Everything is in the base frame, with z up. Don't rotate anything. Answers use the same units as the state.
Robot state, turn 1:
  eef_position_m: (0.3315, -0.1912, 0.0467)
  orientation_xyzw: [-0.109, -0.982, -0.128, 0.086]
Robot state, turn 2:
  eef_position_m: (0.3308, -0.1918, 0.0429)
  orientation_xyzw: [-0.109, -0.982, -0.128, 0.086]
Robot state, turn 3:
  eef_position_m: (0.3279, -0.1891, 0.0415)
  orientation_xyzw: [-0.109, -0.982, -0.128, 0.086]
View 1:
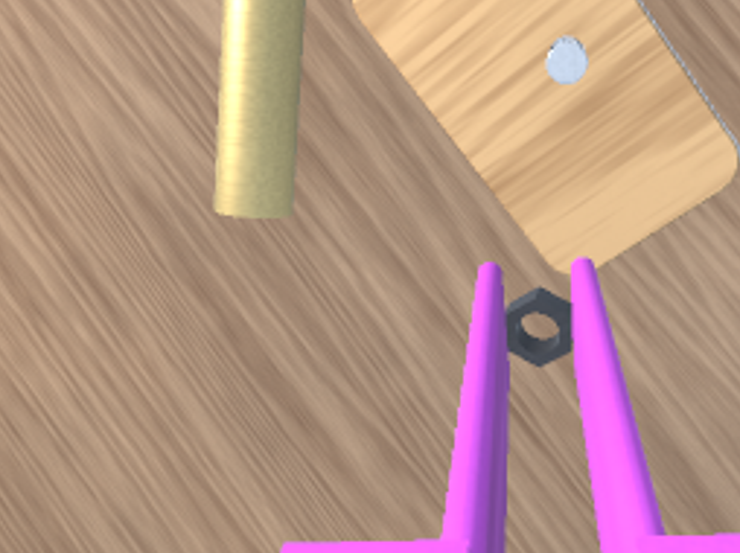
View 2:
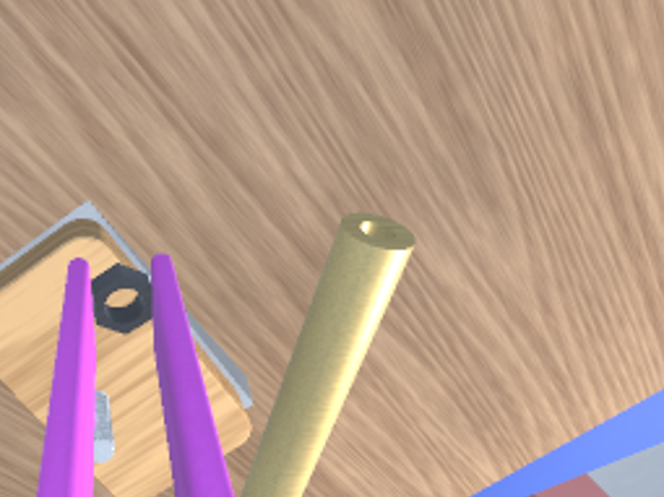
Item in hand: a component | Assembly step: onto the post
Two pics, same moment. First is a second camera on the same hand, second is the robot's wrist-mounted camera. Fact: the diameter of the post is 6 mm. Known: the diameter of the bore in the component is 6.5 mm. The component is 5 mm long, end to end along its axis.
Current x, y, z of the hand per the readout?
(0.3279, -0.1891, 0.0415)
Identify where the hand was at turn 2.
(0.3308, -0.1918, 0.0429)
